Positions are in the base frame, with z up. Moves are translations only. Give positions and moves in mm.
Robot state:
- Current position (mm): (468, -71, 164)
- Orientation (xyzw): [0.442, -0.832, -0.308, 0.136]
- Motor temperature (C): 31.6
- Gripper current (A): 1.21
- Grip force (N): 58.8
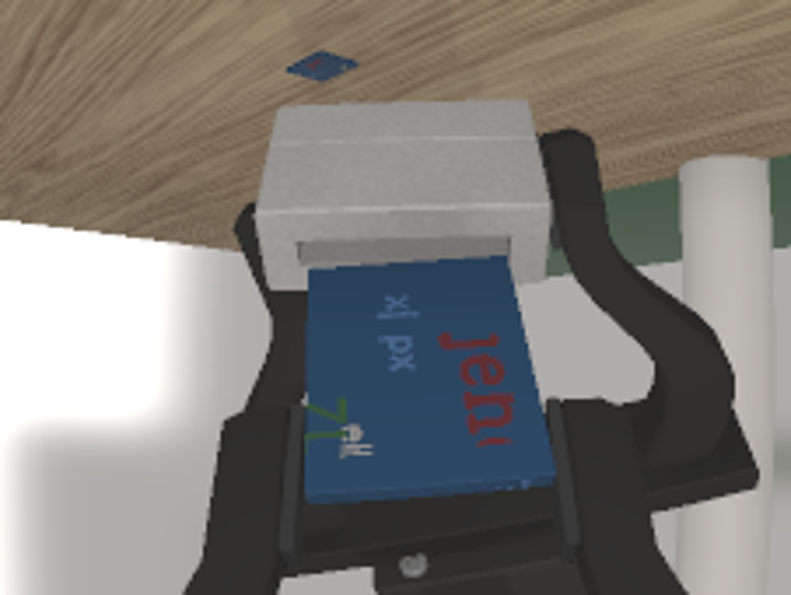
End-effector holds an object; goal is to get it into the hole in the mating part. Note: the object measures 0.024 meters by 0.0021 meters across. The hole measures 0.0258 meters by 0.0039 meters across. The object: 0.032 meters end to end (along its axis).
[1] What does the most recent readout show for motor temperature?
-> 31.6 C
